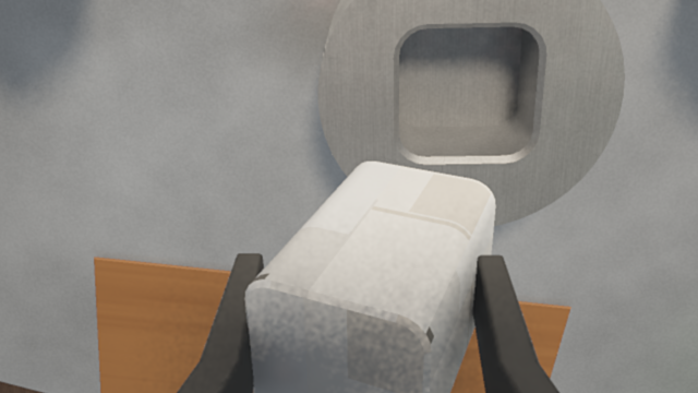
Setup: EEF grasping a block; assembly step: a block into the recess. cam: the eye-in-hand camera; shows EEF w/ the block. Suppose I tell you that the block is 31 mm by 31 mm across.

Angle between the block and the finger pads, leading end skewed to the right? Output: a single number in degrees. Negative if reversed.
22

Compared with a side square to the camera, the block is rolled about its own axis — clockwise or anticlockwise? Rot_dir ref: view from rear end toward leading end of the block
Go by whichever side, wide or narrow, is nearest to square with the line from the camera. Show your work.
Across its leading end, its midline runs from (358,218) to (488,247)
Square to the camera, that would run from (363,196) to (480,269)
So it's rolled about 24° anticlockwise
=> Anticlockwise

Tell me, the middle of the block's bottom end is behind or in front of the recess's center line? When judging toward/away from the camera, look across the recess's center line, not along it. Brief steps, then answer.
Leading end at (420,232), recess at (468,96)
Gap along the axis ≈ 36.4 mm
Pushed straight in, it lands at (411,158)
Its miss has a component of 47.5 px away from the viewer
Scale that way ≈ 3.52 px/mm
Offset = 47.5 / 3.52 = 13.5 mm
=> Behind

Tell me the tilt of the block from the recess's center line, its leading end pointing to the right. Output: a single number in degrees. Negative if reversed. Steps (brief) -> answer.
Leading end at (420,232)
30 mm back along its center line: (368,319)
If it were straight, that would be at (432,325)
The difference has a component of 61.5 px to the left
At about 5.69 px/mm, that's 61.5 / 5.69 = 10.8 mm
Its rear end leans asin(10.8 / 30) = 21° that way, so its leading end points to the right
=> 21
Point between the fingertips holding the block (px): (369,280)
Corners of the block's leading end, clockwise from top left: (357,159), (493,184), (483,304), (358,273)
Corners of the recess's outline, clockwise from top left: (399,30), (543,27), (532,157), (399,159)
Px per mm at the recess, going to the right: 4.0
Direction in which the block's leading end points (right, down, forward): [0.38, -0.38, 0.85]
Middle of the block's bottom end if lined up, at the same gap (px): (492,158)
